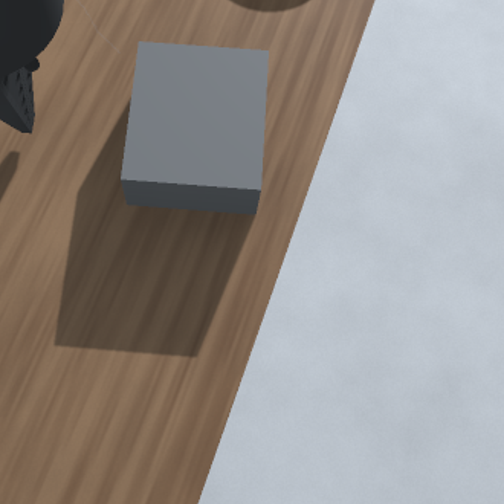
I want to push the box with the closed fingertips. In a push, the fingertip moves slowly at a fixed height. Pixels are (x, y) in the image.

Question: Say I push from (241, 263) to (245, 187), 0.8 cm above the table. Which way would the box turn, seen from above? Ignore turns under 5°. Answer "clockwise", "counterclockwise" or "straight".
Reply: counterclockwise
